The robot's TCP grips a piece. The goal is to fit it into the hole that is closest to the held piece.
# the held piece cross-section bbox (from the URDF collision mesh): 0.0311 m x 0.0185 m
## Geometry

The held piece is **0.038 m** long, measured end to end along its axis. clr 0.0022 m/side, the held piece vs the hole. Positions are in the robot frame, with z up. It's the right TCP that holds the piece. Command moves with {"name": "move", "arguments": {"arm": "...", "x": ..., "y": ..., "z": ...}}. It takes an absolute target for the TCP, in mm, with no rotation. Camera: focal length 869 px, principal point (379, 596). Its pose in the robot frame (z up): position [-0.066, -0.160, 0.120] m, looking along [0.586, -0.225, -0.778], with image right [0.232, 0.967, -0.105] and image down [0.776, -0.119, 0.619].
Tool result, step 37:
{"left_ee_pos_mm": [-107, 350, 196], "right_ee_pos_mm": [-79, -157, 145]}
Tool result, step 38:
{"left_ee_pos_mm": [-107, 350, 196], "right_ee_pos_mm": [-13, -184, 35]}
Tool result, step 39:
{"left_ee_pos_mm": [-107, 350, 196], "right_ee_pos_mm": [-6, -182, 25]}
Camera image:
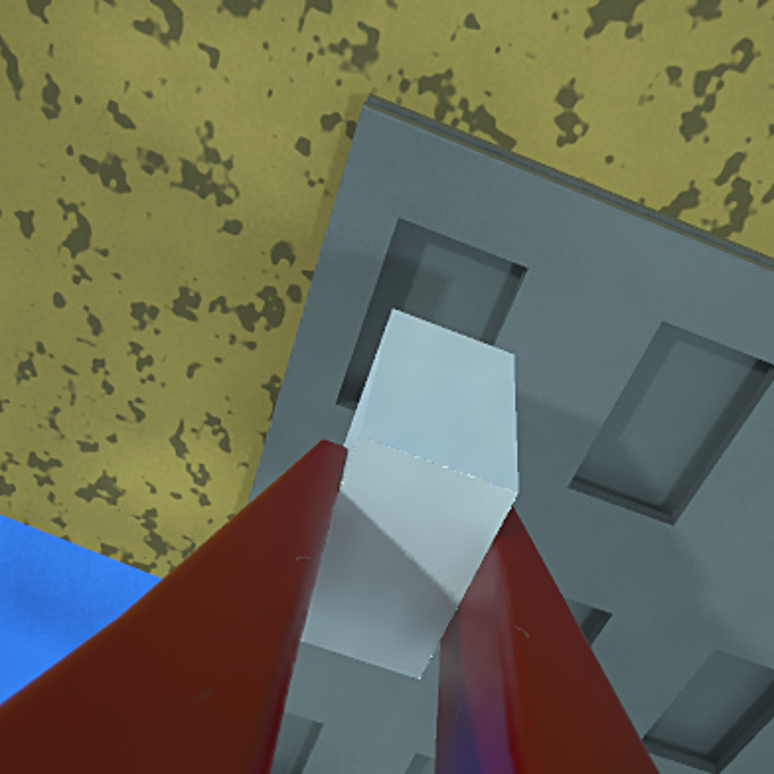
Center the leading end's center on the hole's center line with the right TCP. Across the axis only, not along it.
{"name": "move", "arguments": {"arm": "right", "x": -8, "y": -182, "z": 25}}

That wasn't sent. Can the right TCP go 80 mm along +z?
{"name": "move", "arguments": {"arm": "right", "x": -6, "y": -182, "z": 105}}
